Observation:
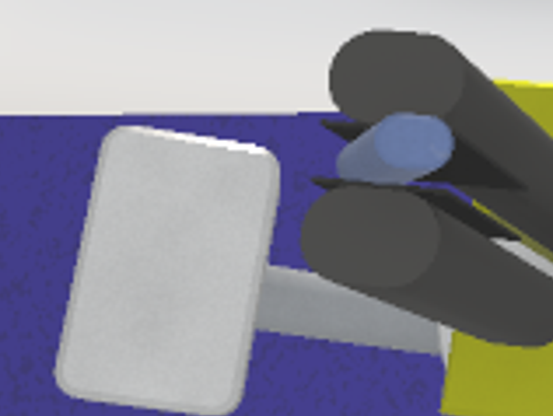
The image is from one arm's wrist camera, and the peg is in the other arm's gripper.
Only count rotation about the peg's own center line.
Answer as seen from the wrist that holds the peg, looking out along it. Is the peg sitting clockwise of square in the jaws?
yes
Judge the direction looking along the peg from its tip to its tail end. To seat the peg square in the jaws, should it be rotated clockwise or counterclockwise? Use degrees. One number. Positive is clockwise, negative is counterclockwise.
6.5
